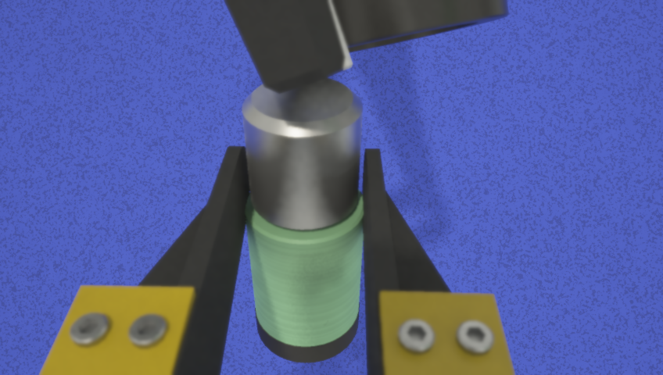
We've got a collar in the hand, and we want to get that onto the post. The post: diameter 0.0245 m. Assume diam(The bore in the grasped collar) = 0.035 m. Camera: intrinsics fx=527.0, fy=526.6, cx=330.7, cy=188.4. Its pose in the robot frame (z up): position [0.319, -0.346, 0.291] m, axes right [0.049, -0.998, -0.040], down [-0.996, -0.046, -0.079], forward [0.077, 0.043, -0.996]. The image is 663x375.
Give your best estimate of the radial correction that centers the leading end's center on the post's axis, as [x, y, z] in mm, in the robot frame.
[-2.6, 16.1, 3.0]

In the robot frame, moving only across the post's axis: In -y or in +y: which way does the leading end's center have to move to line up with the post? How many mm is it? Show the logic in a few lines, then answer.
Move right ≈ -16.2 mm, along [0.02, -1.00, -0.02]
Move away from the camera ≈ -3.5 mm, along [0.66, 0.03, -0.75]
y: -16.2 × -1.0 + -3.5 × 0.03 = 16.1 mm
So: +y, 16.1 mm

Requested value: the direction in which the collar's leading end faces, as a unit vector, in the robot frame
[-0.93, -0.23, -0.30]

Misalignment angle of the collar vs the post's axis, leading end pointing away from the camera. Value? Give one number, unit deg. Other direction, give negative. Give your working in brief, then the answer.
If it were straight, the collar would be seen about 69° from end-on
It's seen about 92° from end-on
Its rear end leans 92 - 69 = 23° away from the camera, so its leading end points towards the camera
So: -23

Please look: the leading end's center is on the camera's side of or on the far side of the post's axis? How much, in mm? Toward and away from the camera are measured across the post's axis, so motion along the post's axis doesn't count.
Far side, 3.5 mm

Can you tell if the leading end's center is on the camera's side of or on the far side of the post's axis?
Far side

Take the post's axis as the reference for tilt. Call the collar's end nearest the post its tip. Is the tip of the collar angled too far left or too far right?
Too far right

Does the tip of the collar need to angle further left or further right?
Further left
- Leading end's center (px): x=385, y=42
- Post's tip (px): x=302, y=96
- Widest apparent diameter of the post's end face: 102 px
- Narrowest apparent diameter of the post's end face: 47 px
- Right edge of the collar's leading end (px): x=503, y=17
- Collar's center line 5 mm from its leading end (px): x=381, y=16
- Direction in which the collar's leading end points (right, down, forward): [0.20, 0.96, 0.22]
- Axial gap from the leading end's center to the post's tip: 10.3 mm
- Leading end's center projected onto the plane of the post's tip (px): x=382, y=90
